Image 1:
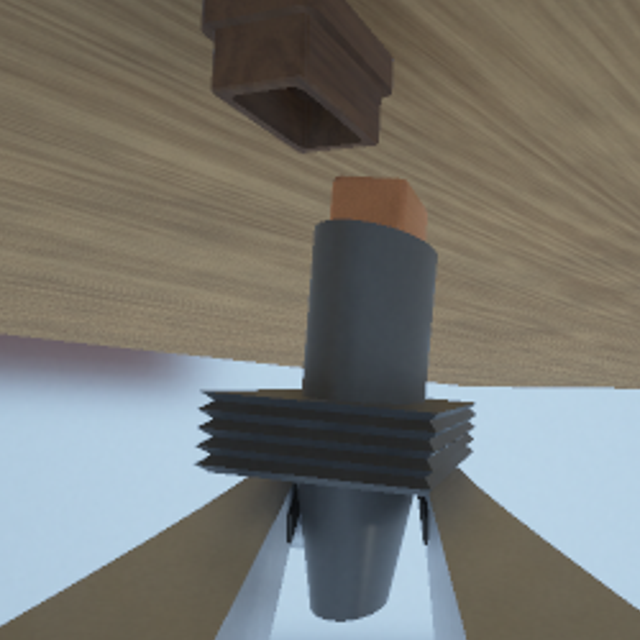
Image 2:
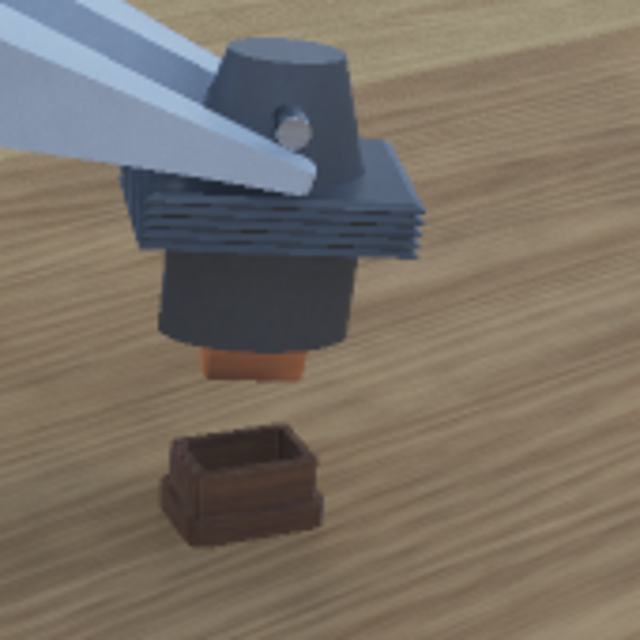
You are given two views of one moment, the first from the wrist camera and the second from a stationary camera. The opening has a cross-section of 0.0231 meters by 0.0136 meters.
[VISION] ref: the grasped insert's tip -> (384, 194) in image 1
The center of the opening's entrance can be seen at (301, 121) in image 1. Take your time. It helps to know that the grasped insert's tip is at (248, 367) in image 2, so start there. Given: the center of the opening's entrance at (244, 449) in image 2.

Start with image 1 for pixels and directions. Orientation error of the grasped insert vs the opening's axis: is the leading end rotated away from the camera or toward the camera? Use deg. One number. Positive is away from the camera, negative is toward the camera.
-4
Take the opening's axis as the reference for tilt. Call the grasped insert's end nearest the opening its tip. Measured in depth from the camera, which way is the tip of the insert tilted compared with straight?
Toward the camera
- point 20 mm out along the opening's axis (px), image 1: (295, 234)
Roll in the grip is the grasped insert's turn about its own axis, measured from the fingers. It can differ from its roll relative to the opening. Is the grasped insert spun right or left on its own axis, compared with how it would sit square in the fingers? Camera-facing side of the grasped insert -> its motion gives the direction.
left
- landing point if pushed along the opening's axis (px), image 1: (387, 126)
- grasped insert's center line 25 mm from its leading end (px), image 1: (372, 336)
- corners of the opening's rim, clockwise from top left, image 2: (182, 441), (281, 427), (306, 456), (205, 472)
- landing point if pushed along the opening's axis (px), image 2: (246, 415)
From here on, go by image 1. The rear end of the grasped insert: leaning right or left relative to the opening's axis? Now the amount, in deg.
left, 2°
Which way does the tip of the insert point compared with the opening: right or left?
Right
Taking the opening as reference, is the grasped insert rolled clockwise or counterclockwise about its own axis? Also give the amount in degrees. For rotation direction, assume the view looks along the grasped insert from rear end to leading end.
clockwise, 12°
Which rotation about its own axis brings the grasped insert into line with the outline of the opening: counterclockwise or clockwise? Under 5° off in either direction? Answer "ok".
counterclockwise
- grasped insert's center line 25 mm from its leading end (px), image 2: (261, 264)
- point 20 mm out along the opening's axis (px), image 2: (248, 365)
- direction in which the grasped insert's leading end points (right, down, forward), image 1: [0.09, -1.00, -0.05]
